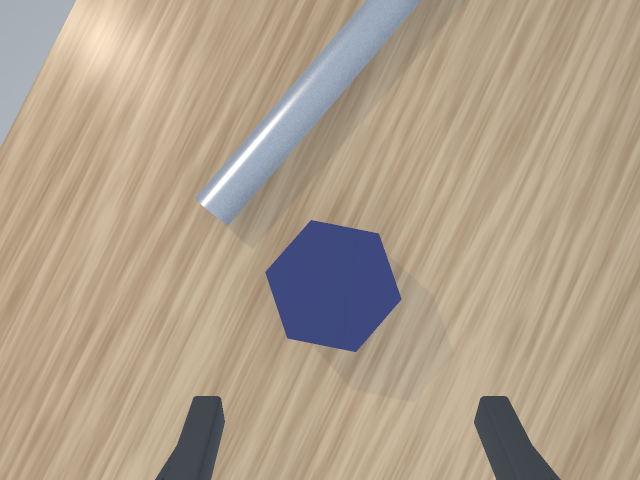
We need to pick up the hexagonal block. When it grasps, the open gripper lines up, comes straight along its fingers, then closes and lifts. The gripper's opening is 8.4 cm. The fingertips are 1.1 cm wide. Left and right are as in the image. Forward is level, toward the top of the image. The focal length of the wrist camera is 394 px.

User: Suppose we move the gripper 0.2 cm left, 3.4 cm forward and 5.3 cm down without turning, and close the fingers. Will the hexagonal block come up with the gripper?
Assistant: Yes.
